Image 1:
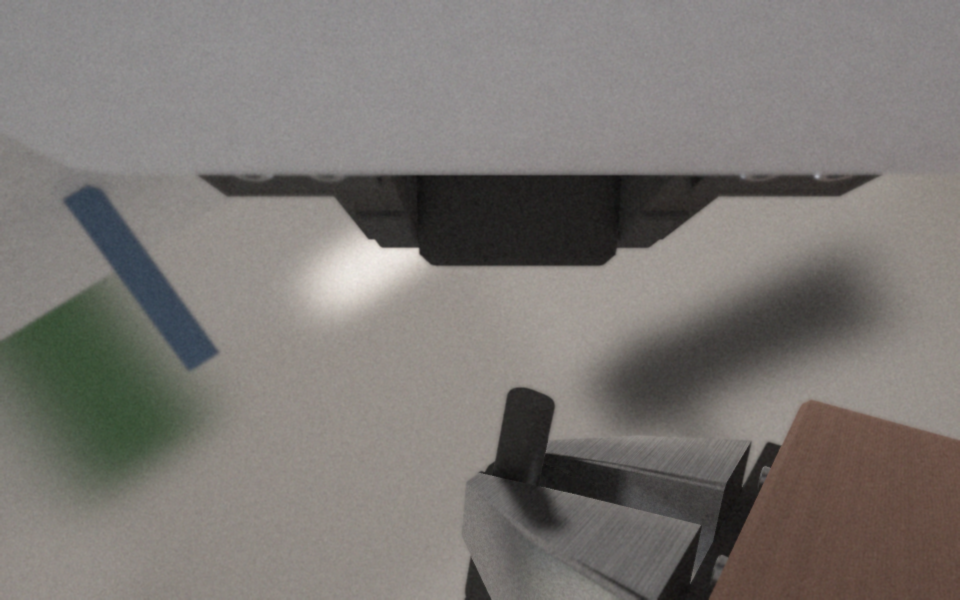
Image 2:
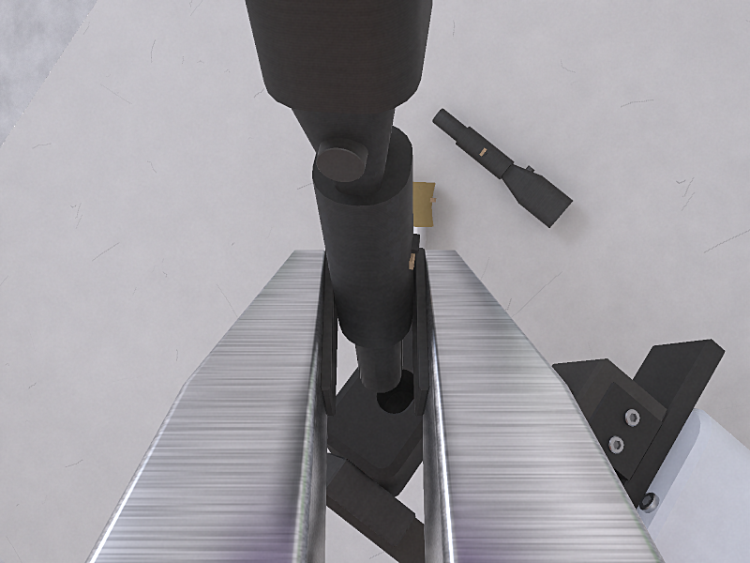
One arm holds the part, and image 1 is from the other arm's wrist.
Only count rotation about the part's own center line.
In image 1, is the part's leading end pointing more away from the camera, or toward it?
toward
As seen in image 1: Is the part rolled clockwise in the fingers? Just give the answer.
no
